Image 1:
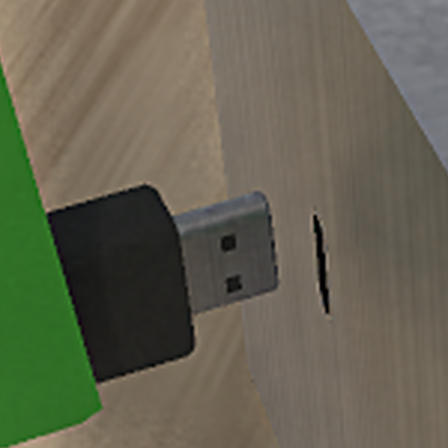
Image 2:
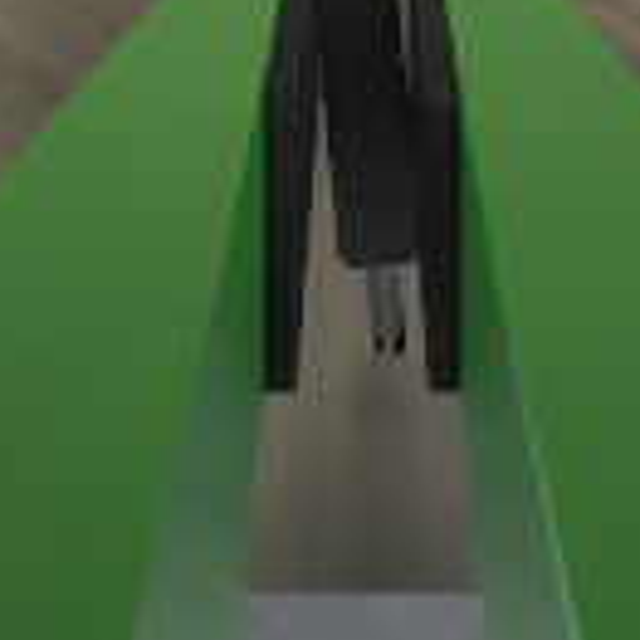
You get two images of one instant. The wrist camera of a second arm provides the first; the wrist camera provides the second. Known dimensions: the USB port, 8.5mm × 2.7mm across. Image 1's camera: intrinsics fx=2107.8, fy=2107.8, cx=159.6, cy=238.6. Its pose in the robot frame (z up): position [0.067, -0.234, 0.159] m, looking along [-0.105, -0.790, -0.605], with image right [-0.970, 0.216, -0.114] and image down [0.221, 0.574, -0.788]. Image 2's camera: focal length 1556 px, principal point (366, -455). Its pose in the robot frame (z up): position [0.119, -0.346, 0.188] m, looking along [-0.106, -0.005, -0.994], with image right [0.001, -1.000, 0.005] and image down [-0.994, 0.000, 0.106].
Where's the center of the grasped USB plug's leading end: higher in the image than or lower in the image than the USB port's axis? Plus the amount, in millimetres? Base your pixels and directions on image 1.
3 mm higher
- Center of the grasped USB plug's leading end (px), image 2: (386, 309)
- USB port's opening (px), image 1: (322, 265)
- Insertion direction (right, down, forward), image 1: [0.97, -0.22, 0.10]
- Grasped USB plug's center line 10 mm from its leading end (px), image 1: (134, 280)
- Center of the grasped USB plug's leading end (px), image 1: (270, 240)
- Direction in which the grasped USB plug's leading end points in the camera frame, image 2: [0.09, 0.99, 0.09]
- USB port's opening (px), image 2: (388, 325)
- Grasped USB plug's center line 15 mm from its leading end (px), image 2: (370, 133)
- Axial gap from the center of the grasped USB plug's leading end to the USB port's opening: 4 mm
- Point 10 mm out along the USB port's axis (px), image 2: (388, 212)

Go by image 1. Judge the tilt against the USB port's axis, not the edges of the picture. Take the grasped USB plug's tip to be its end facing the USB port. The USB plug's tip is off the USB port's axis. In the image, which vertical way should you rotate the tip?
Down
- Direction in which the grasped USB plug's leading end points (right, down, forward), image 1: [0.95, -0.28, 0.17]

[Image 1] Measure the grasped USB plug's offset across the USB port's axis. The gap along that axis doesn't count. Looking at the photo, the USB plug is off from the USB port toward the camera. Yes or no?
Yes

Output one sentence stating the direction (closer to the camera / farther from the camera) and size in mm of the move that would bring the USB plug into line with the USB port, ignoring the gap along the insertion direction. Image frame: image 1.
Move it 2 mm farther from the camera.
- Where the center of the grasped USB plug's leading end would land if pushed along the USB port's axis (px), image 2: (386, 351)
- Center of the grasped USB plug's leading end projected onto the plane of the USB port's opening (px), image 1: (319, 228)

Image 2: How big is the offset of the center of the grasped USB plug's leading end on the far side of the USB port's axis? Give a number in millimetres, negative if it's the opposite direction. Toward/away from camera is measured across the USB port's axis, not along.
-3

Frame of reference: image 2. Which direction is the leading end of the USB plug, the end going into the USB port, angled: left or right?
right

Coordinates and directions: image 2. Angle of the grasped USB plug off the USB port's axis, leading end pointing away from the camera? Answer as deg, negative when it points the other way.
-1
